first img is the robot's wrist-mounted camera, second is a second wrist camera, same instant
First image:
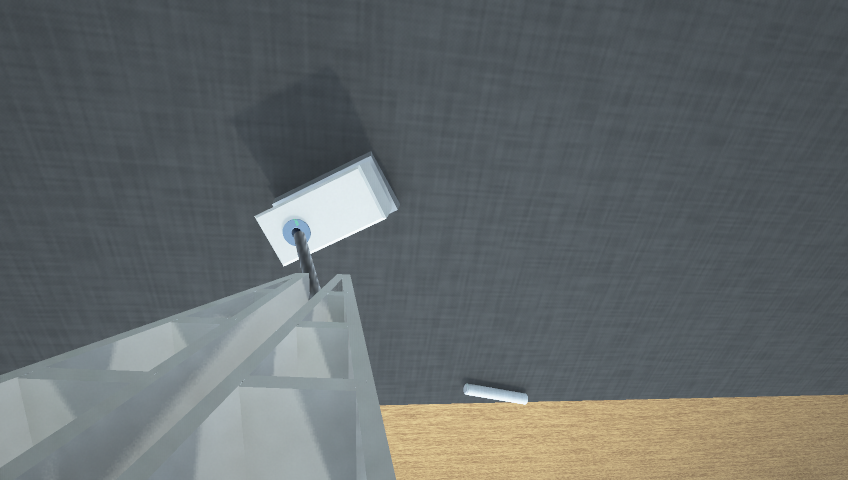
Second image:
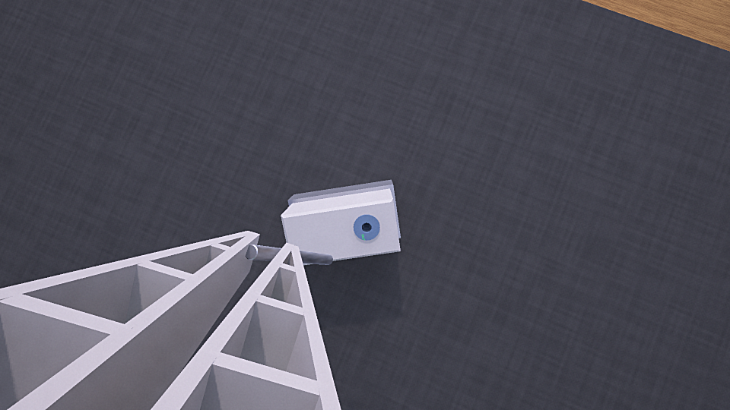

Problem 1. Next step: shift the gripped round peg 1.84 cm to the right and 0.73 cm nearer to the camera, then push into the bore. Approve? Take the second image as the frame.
No. Tilt the gripped round peg's tail end 21° to the right and 20° further from the camera, pivoting on its tip. Then make that move, and slide it straight in.
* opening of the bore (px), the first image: [296, 232]
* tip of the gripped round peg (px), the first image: [299, 235]
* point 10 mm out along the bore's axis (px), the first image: [290, 236]
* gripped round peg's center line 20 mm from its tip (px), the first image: [304, 257]
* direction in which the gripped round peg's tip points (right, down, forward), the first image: [-0.37, -0.48, 0.80]
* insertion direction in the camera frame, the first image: [0.02, -0.25, 0.97]
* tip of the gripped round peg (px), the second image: [328, 259]
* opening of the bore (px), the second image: [366, 227]
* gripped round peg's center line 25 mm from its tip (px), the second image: [306, 257]
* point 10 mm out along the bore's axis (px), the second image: [366, 232]
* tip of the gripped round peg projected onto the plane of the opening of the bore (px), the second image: [335, 234]
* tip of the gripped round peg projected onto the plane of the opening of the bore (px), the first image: [324, 217]
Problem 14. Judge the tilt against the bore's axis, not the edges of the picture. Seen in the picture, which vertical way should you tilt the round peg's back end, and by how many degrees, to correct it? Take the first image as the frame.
Up, 15°
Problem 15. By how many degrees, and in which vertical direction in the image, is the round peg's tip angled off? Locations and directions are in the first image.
15° up
